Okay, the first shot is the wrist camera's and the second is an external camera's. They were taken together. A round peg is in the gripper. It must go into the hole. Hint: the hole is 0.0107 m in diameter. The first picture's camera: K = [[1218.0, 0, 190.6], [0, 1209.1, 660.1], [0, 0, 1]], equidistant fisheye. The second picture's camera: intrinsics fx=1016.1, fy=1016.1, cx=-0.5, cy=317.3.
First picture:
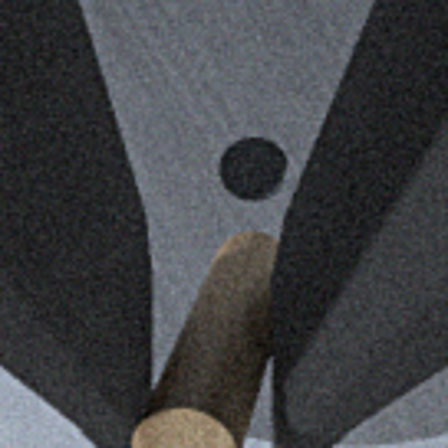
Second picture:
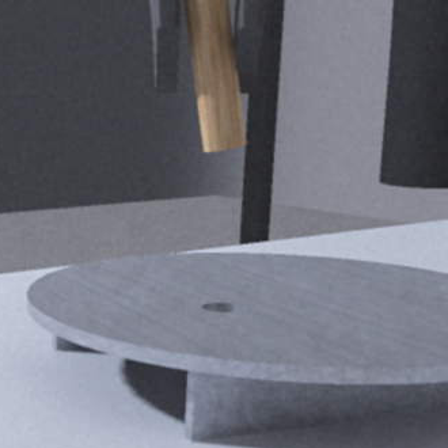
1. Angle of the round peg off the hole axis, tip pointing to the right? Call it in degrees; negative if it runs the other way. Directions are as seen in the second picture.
10.5
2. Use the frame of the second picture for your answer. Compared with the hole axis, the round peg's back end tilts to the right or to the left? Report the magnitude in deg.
left, 10.5°
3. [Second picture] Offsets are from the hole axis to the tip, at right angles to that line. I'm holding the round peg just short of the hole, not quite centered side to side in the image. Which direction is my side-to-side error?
Leftward.
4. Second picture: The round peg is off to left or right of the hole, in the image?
Left
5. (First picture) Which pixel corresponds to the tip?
(253, 268)
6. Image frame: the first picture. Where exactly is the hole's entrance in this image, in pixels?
(253, 169)
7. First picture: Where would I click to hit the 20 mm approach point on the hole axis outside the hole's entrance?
(260, 213)
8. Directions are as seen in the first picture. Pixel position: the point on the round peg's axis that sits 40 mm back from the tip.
(195, 423)
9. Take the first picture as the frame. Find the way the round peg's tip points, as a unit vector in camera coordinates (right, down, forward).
[0.18, -0.65, 0.74]
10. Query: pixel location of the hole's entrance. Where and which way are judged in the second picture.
(223, 307)
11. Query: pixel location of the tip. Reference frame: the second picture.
(225, 148)
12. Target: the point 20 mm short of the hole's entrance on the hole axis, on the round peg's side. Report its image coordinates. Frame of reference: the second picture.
(228, 227)
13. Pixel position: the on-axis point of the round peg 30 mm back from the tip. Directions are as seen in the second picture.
(208, 20)
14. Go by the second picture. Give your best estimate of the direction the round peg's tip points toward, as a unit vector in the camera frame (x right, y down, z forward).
[0.18, 0.96, 0.20]
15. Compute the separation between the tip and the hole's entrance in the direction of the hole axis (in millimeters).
39.2 mm
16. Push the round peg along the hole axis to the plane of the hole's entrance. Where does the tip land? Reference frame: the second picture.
(216, 307)
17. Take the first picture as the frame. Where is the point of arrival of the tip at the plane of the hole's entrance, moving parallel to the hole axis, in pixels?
(242, 172)
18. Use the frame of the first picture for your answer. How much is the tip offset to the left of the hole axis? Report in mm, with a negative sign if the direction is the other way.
1.8
